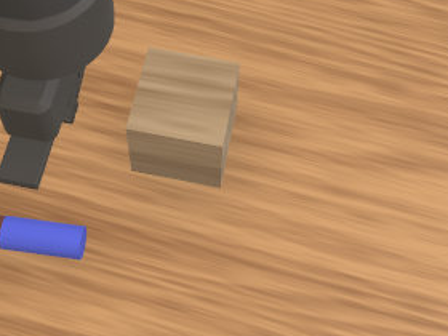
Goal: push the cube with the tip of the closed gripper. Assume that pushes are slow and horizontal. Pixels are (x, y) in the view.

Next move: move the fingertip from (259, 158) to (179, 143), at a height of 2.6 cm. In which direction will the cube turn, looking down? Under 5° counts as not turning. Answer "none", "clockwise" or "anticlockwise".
clockwise
